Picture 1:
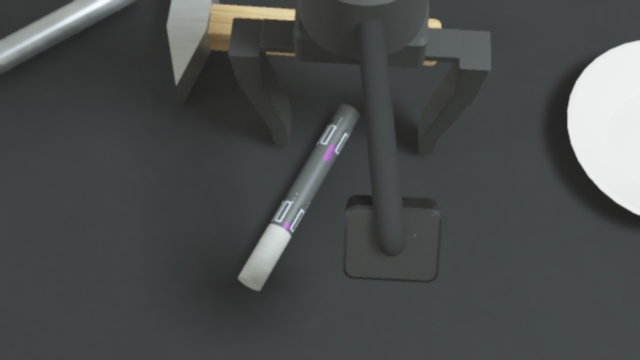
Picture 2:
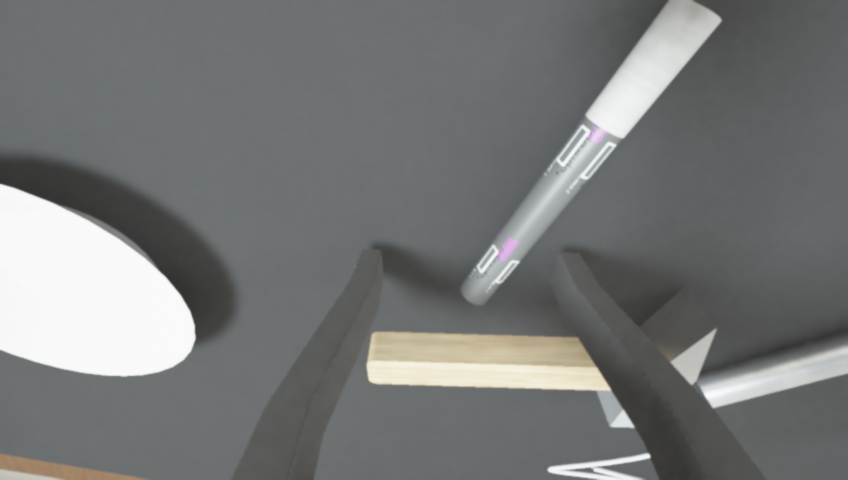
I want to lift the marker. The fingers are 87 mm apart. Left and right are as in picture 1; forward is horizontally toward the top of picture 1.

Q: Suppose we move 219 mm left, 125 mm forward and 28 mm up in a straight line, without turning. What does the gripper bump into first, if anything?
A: The marker
